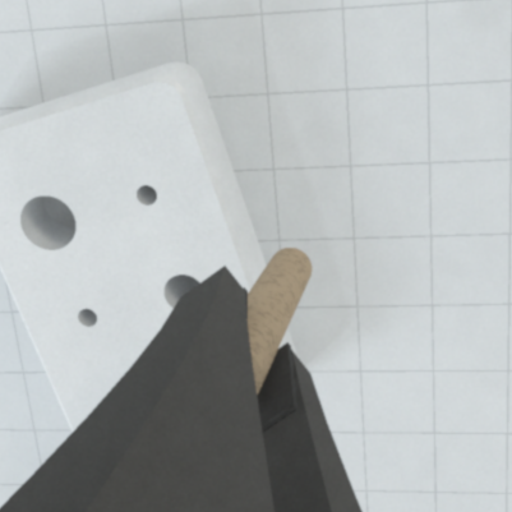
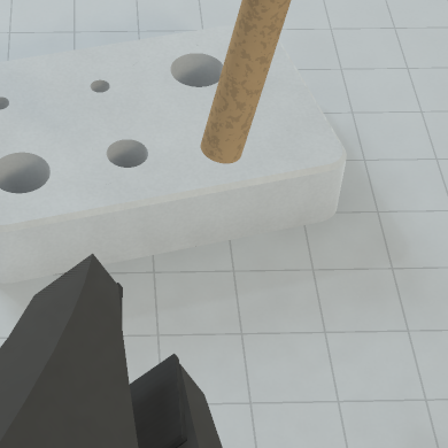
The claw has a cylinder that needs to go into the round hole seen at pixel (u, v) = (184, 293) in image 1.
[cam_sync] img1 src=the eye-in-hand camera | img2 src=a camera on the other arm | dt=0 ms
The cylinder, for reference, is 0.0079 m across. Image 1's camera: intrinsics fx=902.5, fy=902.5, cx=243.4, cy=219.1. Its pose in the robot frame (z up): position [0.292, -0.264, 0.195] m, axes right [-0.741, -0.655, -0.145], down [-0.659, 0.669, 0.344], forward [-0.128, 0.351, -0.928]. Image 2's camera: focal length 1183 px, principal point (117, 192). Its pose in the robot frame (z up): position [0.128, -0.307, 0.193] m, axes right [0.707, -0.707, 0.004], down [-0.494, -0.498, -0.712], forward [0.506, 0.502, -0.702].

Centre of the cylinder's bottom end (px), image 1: (290, 268)
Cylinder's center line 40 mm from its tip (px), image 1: (253, 335)
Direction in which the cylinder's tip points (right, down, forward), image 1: [0.18, -0.19, 0.97]
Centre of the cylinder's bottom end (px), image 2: (221, 149)
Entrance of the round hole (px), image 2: (127, 153)
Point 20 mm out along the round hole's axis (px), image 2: (128, 82)
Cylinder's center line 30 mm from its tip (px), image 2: (261, 17)
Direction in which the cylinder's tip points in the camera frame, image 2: [-0.17, 0.72, 0.67]
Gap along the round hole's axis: 25.9 mm
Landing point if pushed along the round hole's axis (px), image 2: (212, 243)
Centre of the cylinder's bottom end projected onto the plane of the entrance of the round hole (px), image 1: (302, 219)
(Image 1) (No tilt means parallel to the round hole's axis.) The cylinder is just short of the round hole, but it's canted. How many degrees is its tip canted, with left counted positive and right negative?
-5°
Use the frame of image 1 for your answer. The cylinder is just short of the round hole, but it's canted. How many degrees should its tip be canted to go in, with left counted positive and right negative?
+5°
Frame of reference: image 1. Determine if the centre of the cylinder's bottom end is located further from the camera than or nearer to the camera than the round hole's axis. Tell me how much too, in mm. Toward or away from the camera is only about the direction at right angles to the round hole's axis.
Nearer, 26.4 mm
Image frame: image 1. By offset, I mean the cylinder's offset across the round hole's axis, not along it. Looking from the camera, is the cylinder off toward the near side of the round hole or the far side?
Near side
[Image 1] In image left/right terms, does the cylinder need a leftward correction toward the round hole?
Yes
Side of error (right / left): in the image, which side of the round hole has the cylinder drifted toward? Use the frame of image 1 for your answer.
Right
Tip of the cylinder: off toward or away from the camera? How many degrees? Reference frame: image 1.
Away, 8°
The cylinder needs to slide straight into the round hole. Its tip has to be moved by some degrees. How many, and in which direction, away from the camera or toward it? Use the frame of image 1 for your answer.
8 degrees, toward the camera.
